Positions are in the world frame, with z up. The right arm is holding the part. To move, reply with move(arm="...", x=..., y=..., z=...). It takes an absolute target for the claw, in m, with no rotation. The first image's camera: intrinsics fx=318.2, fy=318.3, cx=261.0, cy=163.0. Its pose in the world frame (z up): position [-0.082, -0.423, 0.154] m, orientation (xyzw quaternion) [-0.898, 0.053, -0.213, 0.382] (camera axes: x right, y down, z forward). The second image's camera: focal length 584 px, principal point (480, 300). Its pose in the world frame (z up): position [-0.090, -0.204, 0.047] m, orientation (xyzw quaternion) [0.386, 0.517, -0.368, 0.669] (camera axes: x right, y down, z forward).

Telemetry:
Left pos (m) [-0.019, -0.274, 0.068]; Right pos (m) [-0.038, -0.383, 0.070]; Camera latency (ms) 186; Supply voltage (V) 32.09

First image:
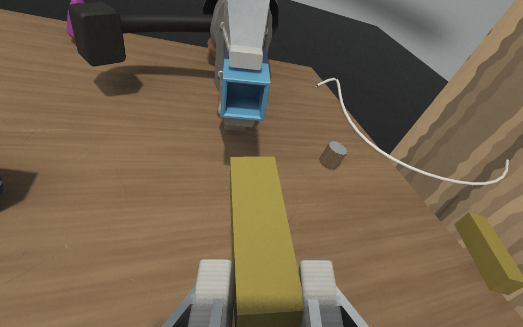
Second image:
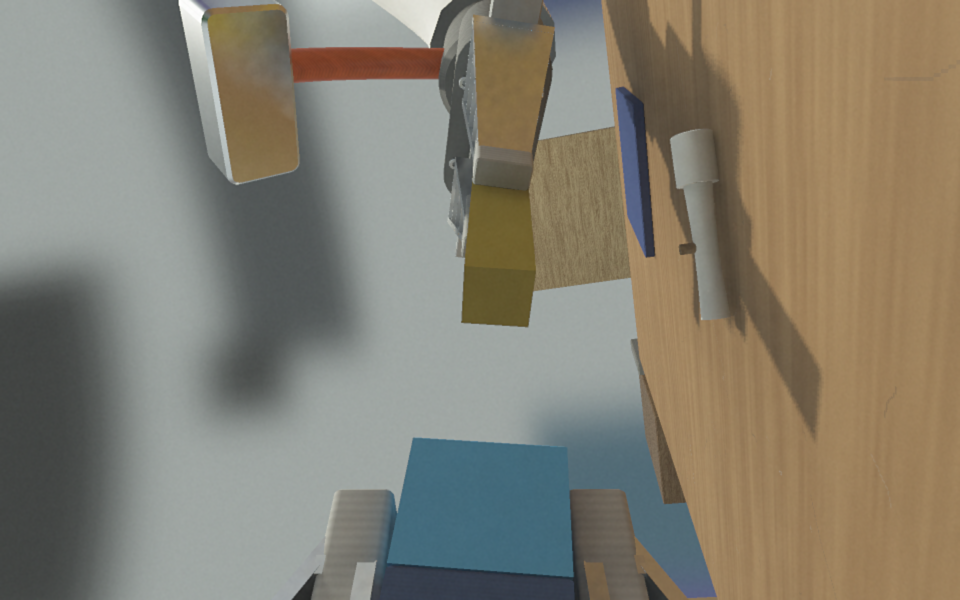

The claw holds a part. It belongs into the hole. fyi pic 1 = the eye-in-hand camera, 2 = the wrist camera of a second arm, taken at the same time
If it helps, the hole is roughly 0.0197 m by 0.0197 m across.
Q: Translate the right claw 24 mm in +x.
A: move(arm="right", x=-0.014, y=-0.383, z=0.070)
